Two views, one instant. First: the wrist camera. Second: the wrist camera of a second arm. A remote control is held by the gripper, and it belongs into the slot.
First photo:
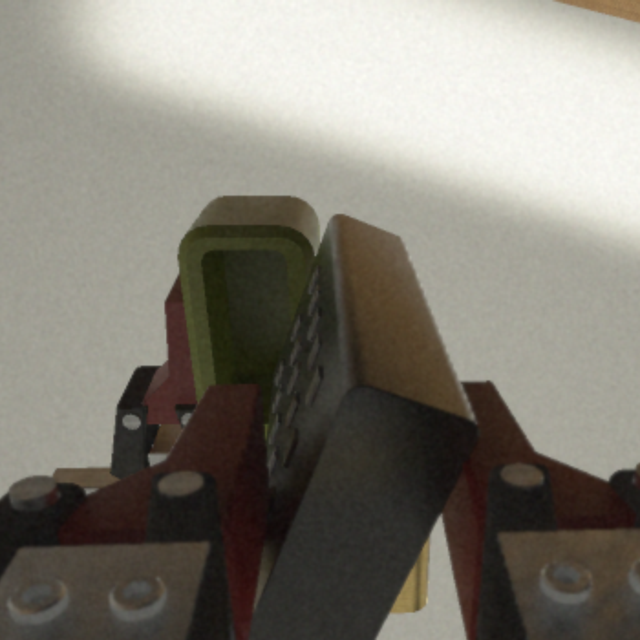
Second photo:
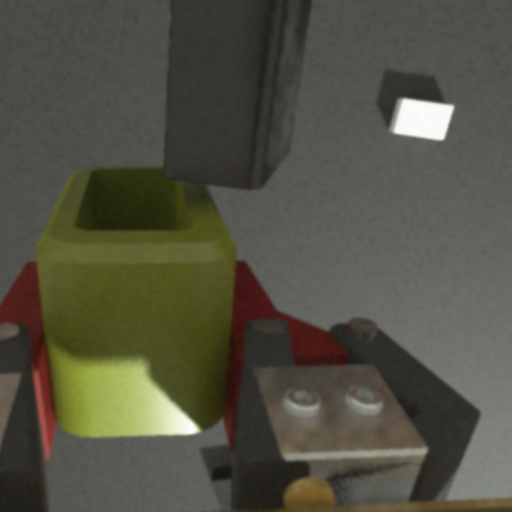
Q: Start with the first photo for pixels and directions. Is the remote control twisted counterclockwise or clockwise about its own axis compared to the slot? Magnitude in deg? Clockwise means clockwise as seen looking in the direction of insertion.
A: 21.8° clockwise
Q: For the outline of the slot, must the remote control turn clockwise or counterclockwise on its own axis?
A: Counterclockwise
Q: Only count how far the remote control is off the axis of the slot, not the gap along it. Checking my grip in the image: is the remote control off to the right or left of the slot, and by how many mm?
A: Right, 18 mm
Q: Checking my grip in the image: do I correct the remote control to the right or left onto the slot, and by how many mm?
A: Left, 18 mm
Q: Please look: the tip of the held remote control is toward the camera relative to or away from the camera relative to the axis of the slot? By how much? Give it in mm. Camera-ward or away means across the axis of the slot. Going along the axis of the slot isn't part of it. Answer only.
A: 12 mm toward
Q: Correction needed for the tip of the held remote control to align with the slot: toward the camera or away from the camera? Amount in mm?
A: 12 mm away
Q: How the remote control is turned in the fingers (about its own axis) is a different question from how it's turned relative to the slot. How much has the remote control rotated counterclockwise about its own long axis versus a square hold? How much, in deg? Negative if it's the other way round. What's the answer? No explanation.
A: -21.8
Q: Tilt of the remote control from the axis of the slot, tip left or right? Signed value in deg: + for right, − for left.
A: -2.1
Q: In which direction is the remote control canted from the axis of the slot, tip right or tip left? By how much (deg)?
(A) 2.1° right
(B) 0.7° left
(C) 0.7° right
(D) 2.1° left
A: D
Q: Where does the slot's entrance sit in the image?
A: (251, 342)
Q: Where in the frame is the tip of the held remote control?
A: (337, 313)
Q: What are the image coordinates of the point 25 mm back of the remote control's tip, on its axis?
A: (340, 357)
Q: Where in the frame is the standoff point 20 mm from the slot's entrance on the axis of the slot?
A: (241, 379)
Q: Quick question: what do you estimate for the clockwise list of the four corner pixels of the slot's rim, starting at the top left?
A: (199, 249), (286, 249), (297, 423), (220, 425)
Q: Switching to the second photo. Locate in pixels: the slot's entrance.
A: (134, 193)
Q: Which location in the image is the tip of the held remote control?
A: (234, 163)
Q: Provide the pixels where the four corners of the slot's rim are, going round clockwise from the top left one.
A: (92, 168), (176, 169), (196, 230), (71, 231)
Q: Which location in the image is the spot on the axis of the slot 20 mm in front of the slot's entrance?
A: (132, 75)
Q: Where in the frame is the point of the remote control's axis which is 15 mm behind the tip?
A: (243, 80)
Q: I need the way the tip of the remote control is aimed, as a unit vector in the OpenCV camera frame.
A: [-0.06, 0.89, 0.45]
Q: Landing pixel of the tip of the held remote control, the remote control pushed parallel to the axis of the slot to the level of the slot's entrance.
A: (233, 183)
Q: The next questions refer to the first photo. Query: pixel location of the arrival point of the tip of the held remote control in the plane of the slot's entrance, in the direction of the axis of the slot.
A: (337, 307)
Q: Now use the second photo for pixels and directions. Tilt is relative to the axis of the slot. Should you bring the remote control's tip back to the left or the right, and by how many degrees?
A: The right, 2.1°
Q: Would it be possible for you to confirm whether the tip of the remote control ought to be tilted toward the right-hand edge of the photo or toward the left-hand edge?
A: It ought to be tilted toward the right-hand edge.
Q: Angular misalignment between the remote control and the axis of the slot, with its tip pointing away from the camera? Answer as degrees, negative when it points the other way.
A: -0.2
